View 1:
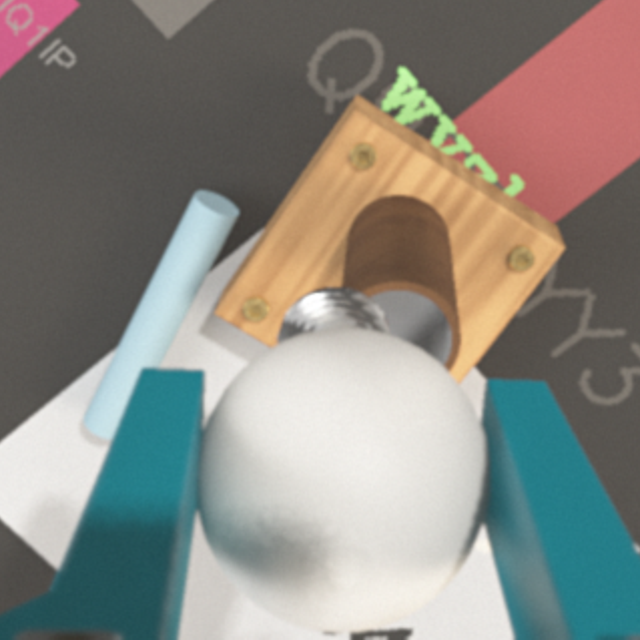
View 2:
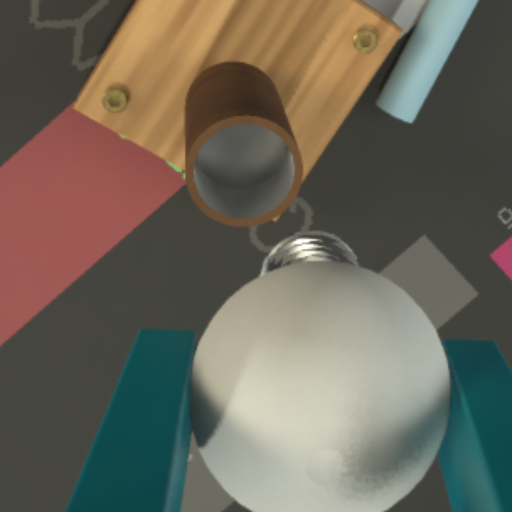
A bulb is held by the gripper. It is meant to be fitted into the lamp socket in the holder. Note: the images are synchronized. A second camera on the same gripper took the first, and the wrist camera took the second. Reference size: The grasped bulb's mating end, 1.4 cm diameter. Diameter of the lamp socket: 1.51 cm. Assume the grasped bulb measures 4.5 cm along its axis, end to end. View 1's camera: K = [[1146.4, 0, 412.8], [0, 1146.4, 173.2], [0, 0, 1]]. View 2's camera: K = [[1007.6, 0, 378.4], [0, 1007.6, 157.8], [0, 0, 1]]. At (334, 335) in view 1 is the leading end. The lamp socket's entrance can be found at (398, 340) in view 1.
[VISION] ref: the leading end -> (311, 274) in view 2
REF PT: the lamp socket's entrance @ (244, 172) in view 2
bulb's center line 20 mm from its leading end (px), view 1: (339, 417)
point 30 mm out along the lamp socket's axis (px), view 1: (397, 453)
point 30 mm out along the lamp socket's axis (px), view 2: (258, 248)
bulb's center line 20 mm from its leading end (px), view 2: (316, 343)
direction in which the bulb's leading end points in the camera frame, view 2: [-0.10, -0.30, 0.95]
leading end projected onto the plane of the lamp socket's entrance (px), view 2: (297, 226)
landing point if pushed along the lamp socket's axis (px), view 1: (341, 278)
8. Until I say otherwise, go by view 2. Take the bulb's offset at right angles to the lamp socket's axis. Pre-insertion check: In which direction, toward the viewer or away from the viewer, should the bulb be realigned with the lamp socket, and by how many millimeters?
Toward the viewer, 10.7 mm
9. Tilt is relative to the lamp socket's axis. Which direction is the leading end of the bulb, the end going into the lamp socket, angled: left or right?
right
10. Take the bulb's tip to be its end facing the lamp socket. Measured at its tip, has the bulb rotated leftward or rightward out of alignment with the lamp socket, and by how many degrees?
Rightward, 5°
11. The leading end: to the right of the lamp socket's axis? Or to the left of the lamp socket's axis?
right
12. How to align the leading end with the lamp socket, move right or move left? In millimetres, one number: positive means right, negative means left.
-5.9
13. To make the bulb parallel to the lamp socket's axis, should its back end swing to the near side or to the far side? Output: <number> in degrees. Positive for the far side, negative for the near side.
+1
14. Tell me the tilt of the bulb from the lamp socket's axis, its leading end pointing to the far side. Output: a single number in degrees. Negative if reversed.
+1
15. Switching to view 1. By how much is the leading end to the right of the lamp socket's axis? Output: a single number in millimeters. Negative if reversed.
-8.4
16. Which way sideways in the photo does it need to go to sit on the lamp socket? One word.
right
